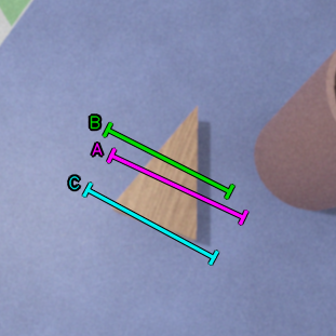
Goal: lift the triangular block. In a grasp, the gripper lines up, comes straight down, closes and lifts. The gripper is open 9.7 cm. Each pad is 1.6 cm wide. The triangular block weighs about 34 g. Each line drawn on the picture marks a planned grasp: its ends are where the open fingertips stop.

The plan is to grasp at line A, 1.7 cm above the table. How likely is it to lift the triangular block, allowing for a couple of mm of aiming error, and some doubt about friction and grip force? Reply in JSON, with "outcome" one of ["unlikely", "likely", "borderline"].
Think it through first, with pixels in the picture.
Open fingertips: (111, 155) and (243, 217)
Way in: clear.
The fingers overlap it by 0.5 cm from their tips.
Width at the pads: 4.3 cm
Once gripped, the pads press on it about 20° from head-on.
Weight: about 34 g
Center of mass: (167, 185), 0.1 cm horizontally from the middle of where it's gripped
The pads can hold that.
Answer: {"outcome": "likely"}
